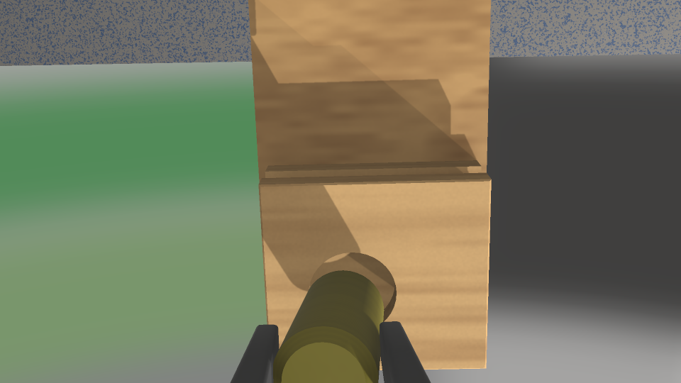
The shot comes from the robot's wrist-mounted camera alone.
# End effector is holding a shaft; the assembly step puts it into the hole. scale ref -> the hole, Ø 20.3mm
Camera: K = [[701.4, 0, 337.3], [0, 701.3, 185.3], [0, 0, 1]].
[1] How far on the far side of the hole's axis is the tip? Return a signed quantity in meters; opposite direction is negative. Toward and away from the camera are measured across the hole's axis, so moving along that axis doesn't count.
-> 0.0007
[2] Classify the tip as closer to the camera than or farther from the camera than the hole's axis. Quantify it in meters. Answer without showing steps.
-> farther, 0.0007 m
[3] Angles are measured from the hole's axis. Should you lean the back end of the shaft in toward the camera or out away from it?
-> away
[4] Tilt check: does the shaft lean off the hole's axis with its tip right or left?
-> right
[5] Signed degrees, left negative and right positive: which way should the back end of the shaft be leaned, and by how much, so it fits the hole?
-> +4°
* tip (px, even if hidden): (344, 307)
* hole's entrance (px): (352, 293)
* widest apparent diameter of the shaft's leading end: 62 px
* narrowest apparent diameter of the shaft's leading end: 59 px
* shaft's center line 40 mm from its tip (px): (325, 375)
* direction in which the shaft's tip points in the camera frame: [0.09, -0.11, 0.99]
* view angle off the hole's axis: 24°
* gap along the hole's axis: 0.0059 m
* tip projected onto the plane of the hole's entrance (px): (344, 296)
